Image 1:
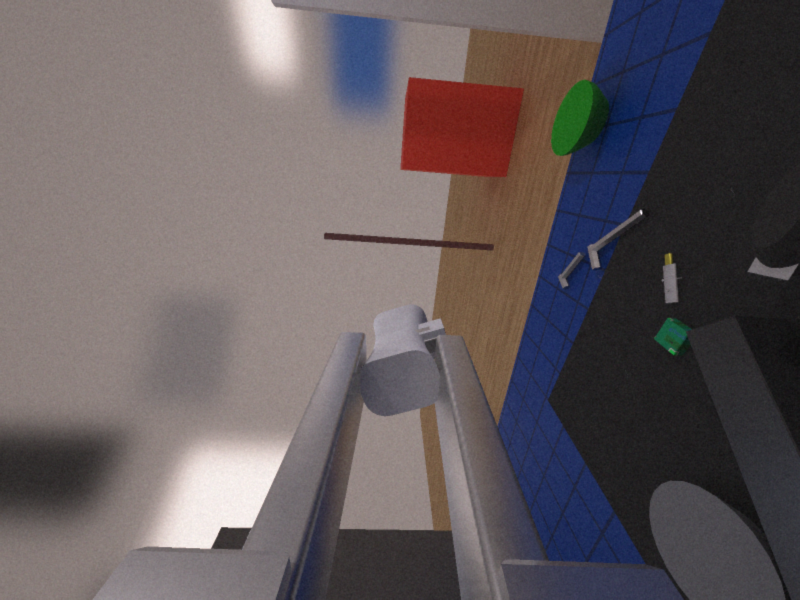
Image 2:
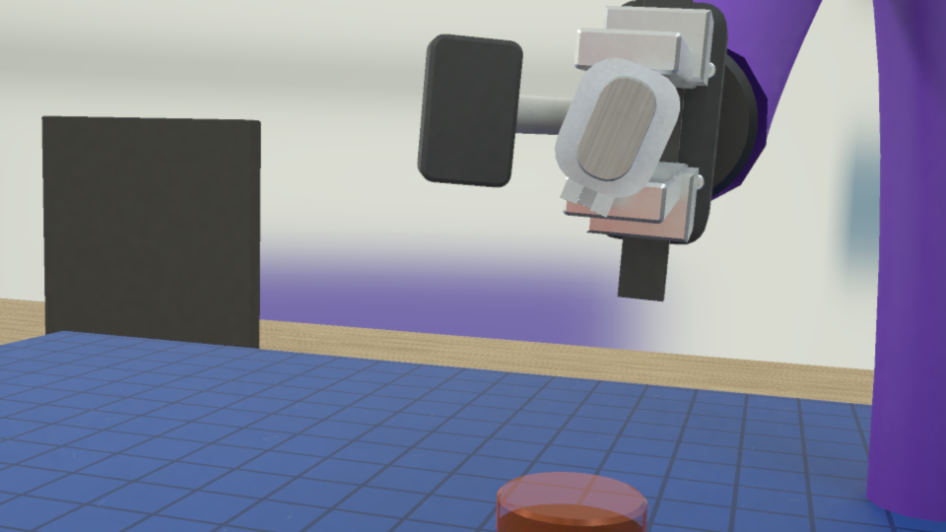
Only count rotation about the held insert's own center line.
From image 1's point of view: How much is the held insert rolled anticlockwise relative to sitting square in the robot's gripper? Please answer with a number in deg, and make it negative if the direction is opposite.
18.6
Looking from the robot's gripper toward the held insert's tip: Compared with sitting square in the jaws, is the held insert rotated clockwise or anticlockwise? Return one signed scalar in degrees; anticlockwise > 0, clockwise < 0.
18.6
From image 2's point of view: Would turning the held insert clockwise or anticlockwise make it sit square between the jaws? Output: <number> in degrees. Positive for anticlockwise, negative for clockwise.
18.6
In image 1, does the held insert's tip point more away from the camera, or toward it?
Away
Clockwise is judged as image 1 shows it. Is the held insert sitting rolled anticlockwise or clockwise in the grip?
Anticlockwise
